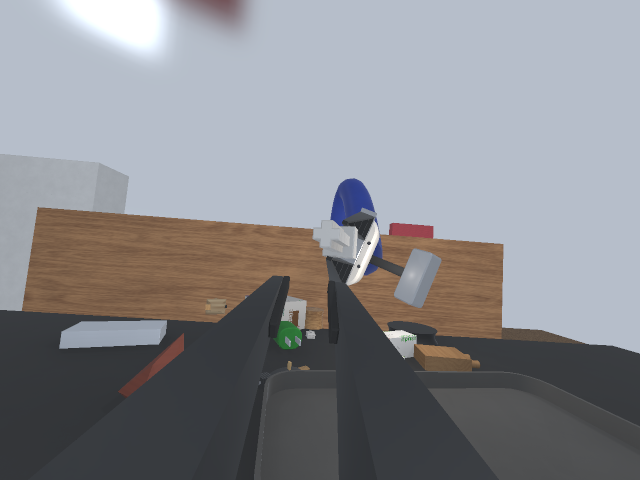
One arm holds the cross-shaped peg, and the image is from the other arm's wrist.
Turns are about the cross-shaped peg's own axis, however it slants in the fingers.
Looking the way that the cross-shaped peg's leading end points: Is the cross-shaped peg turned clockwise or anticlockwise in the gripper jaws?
clockwise
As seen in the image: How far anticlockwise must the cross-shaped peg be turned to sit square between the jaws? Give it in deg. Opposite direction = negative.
-20
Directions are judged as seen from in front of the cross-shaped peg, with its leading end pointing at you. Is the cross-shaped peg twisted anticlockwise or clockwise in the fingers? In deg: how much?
anticlockwise, 20°
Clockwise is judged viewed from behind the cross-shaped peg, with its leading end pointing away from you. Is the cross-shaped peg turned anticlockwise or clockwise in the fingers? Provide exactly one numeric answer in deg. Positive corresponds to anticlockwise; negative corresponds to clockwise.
-20
